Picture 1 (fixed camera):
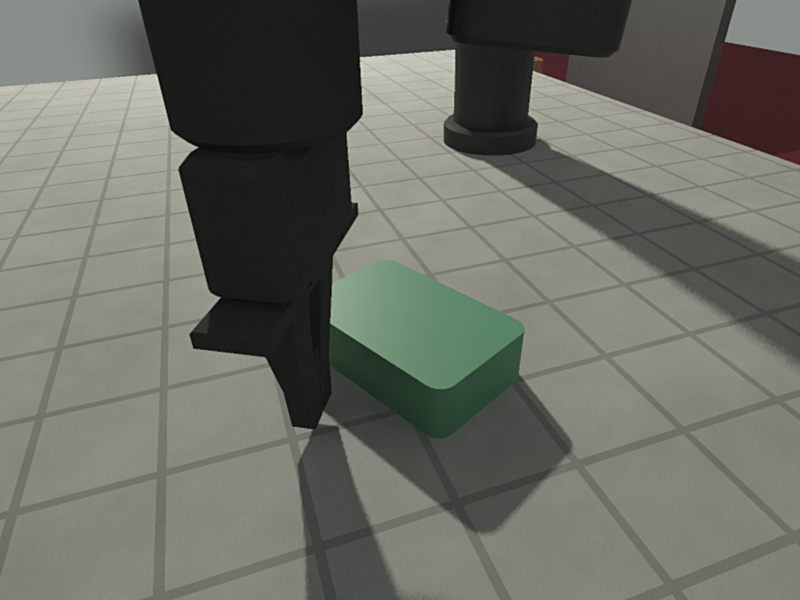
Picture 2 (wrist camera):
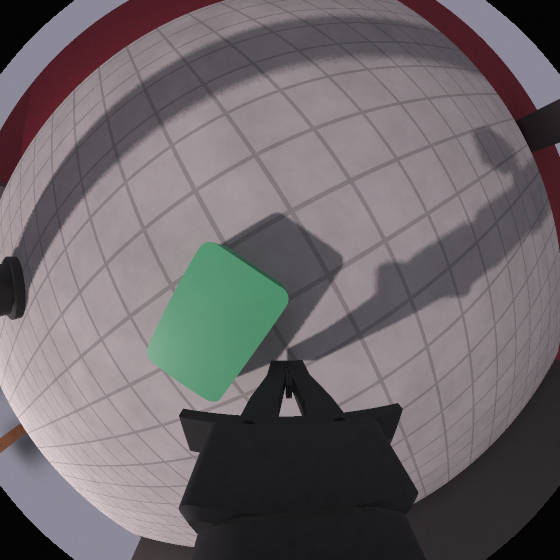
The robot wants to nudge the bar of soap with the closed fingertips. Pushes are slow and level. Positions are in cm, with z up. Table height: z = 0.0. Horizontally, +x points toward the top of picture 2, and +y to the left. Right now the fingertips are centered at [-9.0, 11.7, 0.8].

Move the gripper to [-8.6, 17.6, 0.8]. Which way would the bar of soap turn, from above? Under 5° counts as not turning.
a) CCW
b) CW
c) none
b

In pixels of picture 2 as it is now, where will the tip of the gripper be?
[203, 357]

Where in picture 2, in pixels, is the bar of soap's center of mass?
[213, 324]

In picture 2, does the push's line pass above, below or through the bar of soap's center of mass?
Below it

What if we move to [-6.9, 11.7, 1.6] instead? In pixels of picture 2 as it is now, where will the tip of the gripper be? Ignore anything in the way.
[287, 342]

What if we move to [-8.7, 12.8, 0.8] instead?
[271, 362]

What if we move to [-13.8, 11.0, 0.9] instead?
[295, 418]

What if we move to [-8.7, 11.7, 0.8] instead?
[286, 362]
